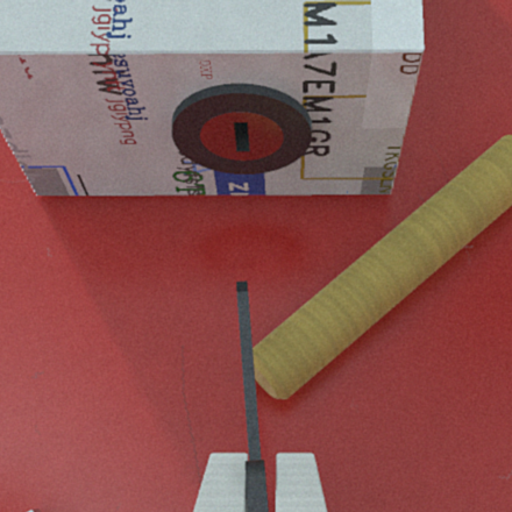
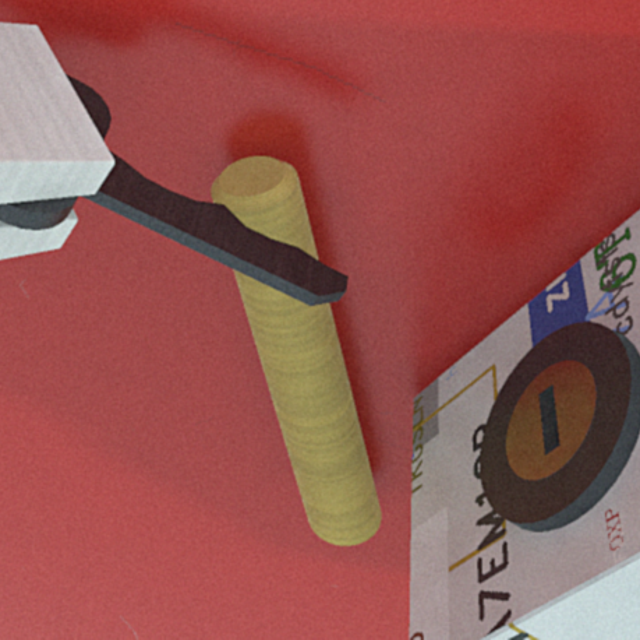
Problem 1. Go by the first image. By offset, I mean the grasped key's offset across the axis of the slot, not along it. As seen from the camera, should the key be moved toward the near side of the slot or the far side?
near
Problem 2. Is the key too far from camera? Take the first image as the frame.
Yes
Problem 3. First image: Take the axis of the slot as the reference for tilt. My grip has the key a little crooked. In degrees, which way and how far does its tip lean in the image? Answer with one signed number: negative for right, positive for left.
4.7°
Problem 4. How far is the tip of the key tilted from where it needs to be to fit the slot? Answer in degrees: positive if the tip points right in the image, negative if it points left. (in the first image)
-4.7°
